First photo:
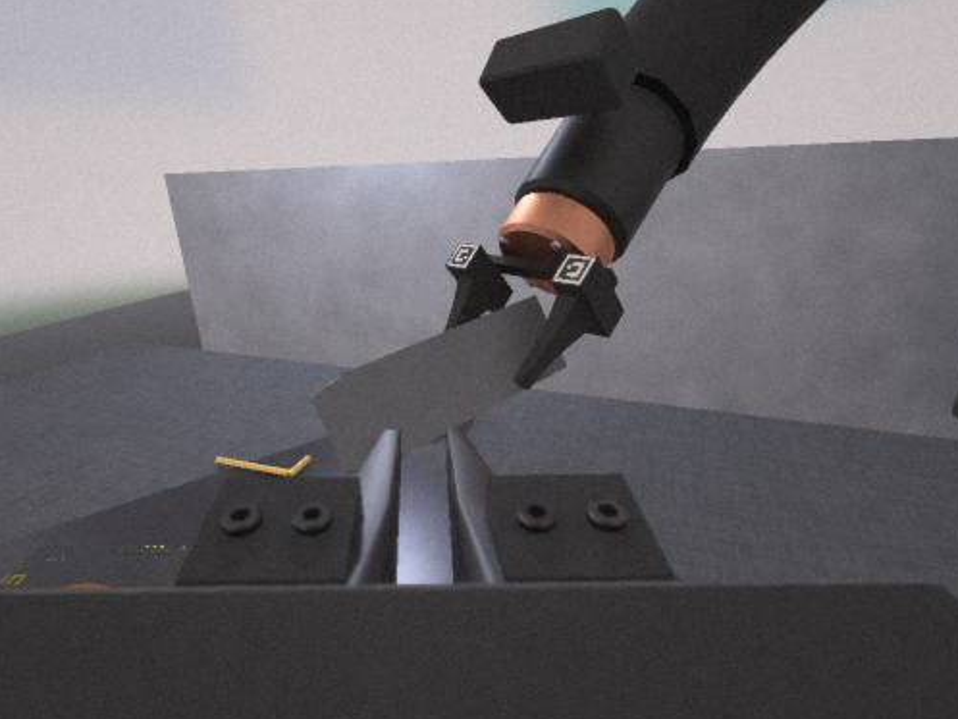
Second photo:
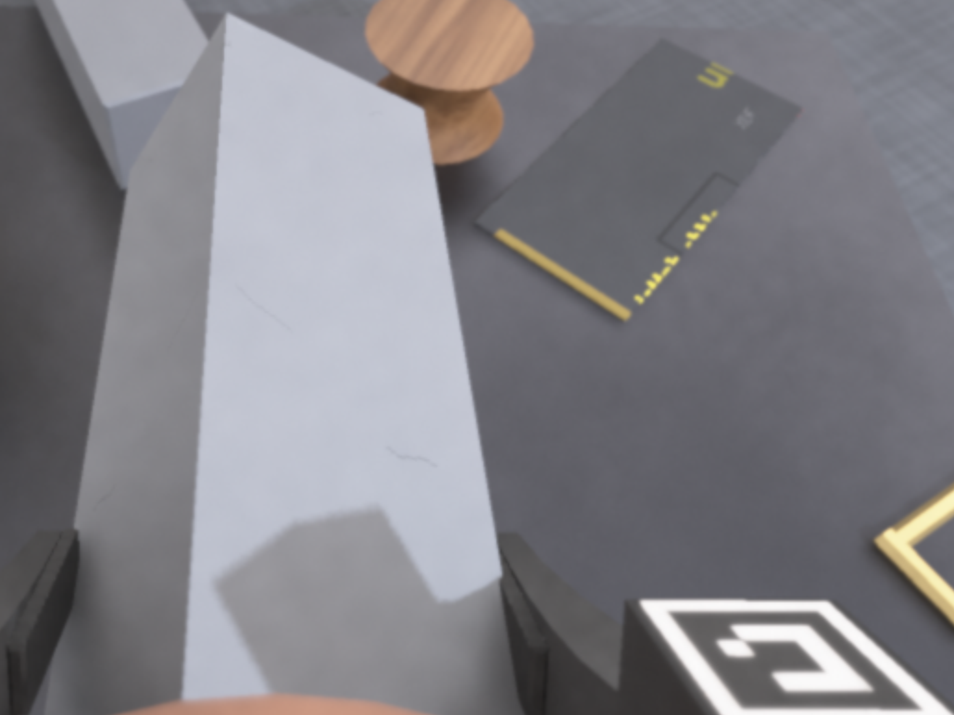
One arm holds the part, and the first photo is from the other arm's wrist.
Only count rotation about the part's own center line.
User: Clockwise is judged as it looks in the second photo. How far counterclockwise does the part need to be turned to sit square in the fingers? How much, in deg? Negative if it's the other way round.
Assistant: 30

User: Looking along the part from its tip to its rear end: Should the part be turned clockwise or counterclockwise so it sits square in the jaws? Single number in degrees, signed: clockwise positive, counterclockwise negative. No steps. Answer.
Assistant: 30

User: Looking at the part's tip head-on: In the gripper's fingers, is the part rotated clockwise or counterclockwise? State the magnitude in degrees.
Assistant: 30° counterclockwise
